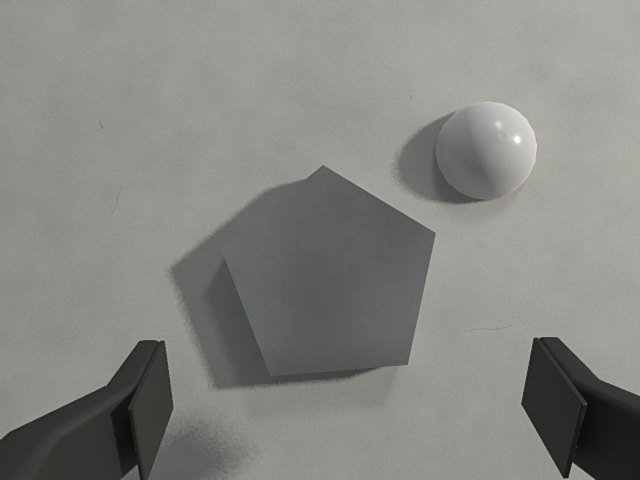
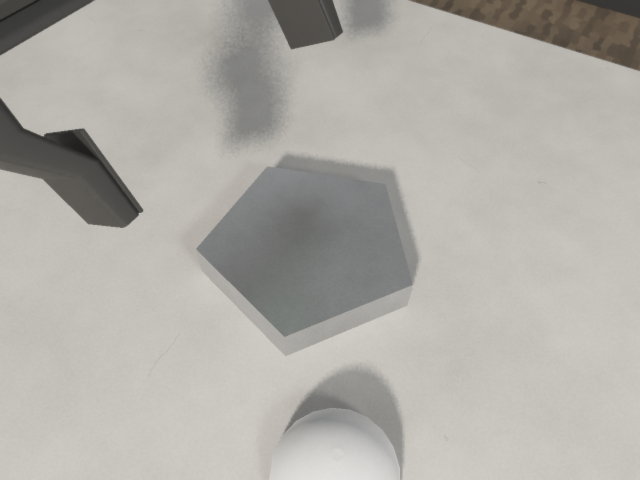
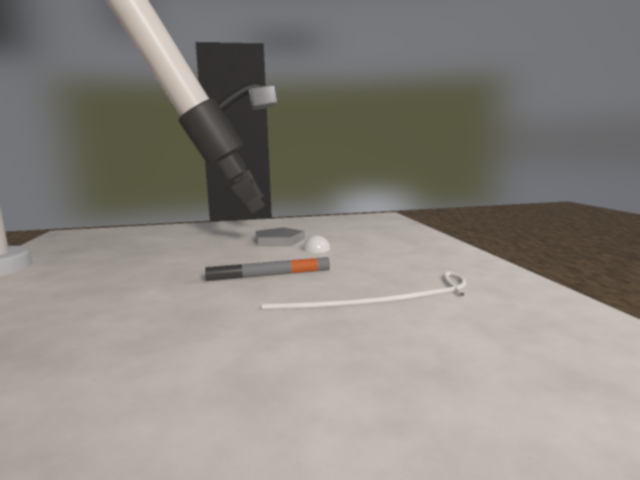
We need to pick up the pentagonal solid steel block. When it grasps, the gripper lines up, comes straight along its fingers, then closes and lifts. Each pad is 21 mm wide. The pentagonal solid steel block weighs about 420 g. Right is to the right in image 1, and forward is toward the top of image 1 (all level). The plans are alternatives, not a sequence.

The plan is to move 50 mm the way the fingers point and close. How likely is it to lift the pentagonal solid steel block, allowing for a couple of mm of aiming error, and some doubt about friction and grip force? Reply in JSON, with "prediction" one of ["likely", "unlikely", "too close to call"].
{"prediction": "unlikely"}

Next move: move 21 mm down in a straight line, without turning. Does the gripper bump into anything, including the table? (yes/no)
no

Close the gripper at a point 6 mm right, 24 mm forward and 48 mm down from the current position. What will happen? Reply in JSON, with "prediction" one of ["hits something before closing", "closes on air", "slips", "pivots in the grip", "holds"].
{"prediction": "slips"}

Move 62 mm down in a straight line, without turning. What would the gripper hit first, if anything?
The table

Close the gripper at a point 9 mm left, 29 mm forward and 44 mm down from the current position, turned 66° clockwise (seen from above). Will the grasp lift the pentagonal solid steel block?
No

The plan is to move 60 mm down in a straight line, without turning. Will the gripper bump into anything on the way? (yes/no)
yes

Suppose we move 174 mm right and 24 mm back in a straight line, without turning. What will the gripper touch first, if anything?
Nothing

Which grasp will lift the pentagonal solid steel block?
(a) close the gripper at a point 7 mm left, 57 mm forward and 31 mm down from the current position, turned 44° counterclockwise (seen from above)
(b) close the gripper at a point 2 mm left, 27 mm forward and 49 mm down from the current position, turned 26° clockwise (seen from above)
(b)
